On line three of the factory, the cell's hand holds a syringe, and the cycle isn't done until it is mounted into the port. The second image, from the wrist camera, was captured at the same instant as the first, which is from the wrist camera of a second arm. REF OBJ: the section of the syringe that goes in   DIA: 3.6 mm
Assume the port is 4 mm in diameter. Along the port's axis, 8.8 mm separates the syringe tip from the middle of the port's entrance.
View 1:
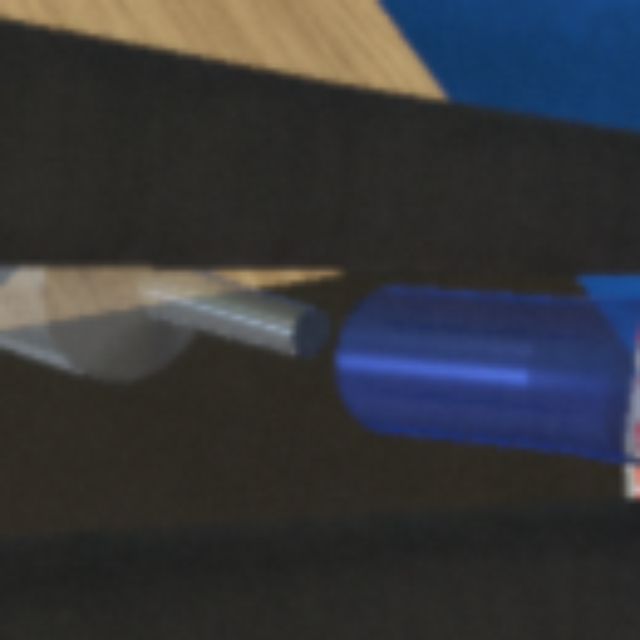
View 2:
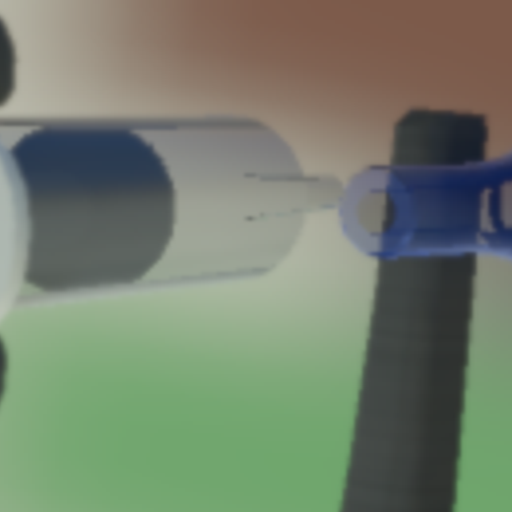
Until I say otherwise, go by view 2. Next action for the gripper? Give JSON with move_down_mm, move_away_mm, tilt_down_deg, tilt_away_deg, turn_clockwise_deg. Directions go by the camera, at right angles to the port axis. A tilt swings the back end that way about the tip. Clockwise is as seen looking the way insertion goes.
{"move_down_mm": 1.8, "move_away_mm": 1.1, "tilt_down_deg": -1, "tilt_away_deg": 8, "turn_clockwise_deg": 0}
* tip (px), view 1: (310, 333)
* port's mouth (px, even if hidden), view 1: (386, 358)
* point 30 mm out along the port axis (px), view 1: (63, 329)
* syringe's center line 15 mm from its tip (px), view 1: (152, 285)
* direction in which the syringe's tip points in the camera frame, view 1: [0.74, 0.17, -0.65]
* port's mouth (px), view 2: (376, 211)
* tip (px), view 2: (329, 192)
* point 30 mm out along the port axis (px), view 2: (163, 219)
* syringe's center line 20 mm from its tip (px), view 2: (214, 199)
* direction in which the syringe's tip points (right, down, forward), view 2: [0.58, -0.01, 0.81]
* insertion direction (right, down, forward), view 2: [0.69, 0.00, 0.73]
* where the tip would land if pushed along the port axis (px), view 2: (386, 190)
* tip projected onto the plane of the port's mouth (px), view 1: (412, 341)

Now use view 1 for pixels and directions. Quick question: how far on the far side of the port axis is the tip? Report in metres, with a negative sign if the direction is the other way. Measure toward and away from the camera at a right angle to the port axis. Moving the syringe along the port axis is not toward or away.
0.0018

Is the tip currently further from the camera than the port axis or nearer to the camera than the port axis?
further
